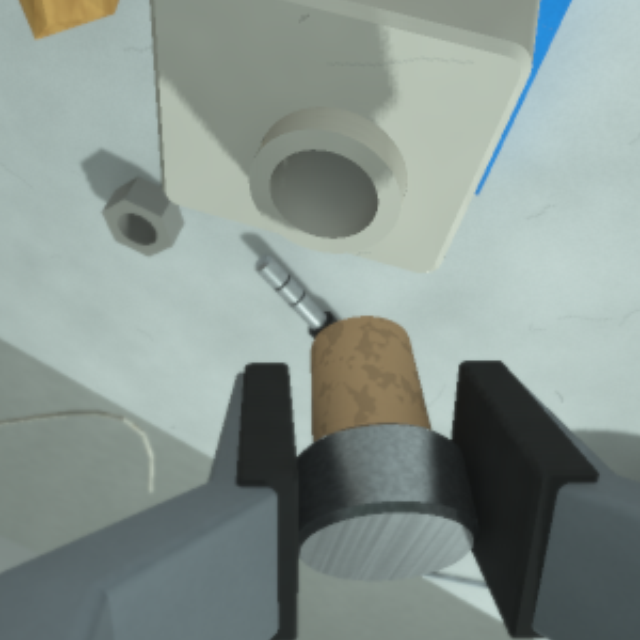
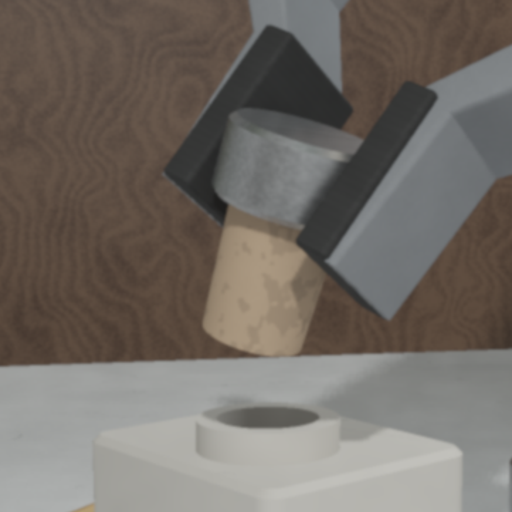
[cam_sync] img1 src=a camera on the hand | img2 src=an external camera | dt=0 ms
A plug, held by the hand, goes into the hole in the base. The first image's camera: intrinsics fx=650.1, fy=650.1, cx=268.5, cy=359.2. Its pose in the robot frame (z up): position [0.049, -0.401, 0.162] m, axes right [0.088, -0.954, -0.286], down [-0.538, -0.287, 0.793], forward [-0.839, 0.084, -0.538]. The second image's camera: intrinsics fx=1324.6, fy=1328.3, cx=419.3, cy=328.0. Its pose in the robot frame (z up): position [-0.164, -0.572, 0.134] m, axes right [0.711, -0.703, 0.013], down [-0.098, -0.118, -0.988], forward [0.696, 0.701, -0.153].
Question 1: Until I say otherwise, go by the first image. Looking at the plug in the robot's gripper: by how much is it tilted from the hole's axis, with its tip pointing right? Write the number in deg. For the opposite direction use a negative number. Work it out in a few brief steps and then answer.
Tip at (360, 349)
30 mm back along its center line: (382, 523)
If it were straight, that would be at (314, 521)
The difference has a component of 64.1 px right
At about 7.48 px/mm, that's 64.1 / 7.48 = 8.6 mm
Its rear end leans asin(8.6 / 30) = 17° that way, so its tip points left
Final answer: -17

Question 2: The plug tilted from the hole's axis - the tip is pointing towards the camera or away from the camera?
away

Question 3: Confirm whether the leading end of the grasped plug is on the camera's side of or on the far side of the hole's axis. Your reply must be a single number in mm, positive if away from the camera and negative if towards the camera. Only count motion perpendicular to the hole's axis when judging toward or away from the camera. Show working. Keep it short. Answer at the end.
The first image: tip at (360, 349), hole at (322, 197)
The second image: tip at (252, 335), hole at (268, 417)
Let g be the gap along the axis, d the offset away from the first image's camera, and s the offset to the right in the first image
s ≈ 13.1 mm
In the first image it looks 20.4 mm out along the axis: 0.68 g + 0.73 d - 0.07 s = 20.4
In the second image it looks 12.9 mm out along the axis: 0.98 g - 0.13 d - 0.17 s = 12.9
Solving: g = 17.2 mm, d = 13.2 mm
Final answer: +13.2
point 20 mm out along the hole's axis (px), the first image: (289, 288)
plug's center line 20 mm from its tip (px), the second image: (284, 216)
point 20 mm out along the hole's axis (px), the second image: (267, 303)
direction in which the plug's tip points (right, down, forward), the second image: [-0.29, 0.92, 0.28]
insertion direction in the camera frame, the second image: [-0.01, 0.99, 0.15]
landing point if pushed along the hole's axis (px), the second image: (252, 442)
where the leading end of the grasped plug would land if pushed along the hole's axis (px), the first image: (380, 272)
